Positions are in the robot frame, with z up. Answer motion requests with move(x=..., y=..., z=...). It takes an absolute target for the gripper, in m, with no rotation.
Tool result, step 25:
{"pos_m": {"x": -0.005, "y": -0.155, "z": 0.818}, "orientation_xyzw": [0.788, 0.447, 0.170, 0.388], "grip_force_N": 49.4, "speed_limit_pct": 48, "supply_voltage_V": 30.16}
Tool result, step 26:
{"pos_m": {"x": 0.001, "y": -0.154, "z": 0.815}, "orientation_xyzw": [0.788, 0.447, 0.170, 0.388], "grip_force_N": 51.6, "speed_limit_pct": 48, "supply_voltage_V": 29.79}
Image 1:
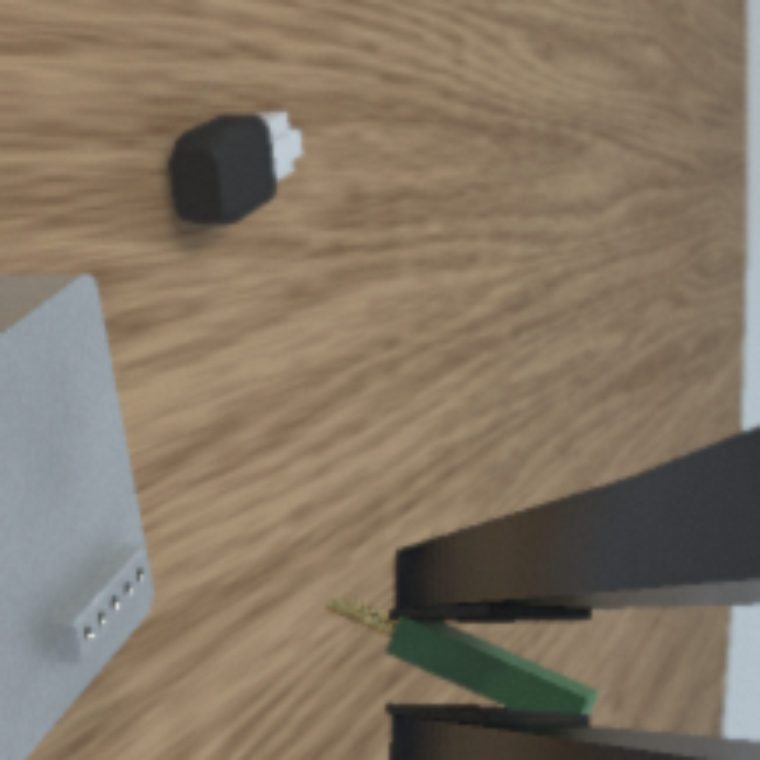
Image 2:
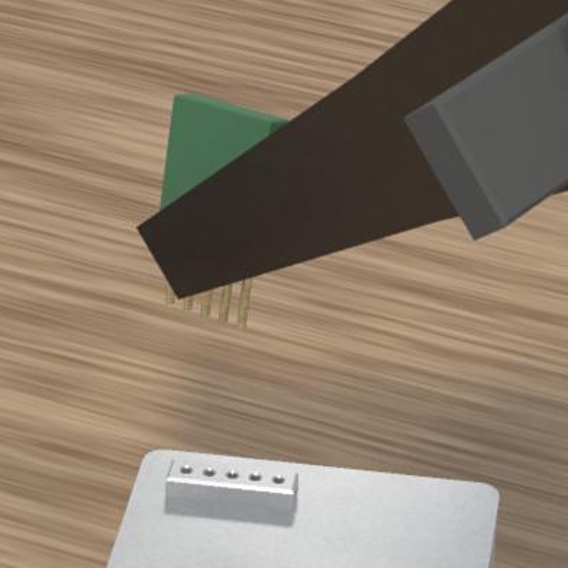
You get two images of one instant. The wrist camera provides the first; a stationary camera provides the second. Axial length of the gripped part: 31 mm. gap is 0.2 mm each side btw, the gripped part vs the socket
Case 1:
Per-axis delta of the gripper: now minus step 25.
{"x": 0.006, "y": 0.001, "z": -0.003}
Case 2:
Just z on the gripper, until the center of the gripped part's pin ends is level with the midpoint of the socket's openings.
move(x=0.001, y=-0.154, z=0.787)
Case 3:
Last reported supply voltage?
29.79 V
